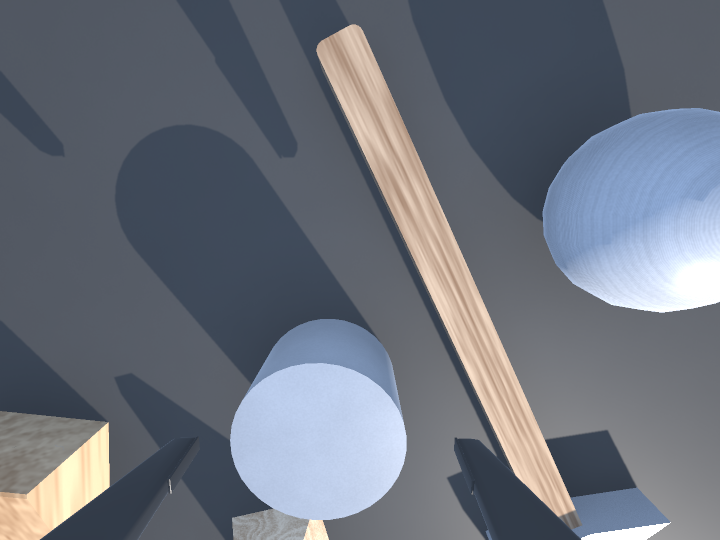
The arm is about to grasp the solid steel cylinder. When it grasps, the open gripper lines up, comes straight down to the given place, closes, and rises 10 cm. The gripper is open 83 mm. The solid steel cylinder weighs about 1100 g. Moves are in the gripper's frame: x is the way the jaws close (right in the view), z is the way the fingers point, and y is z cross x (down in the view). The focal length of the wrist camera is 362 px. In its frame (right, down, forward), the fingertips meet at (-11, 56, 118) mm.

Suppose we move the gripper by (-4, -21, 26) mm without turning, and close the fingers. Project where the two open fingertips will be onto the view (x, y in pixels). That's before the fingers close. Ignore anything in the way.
(212, 348) and (428, 349)

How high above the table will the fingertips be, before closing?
28 mm

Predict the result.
A finger catches its edge, and pushes it aside.

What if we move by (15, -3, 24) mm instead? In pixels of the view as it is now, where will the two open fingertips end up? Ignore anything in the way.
(264, 393) and (476, 394)

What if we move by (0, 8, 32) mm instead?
(233, 409) and (433, 410)

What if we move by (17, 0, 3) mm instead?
(255, 436) and (502, 437)
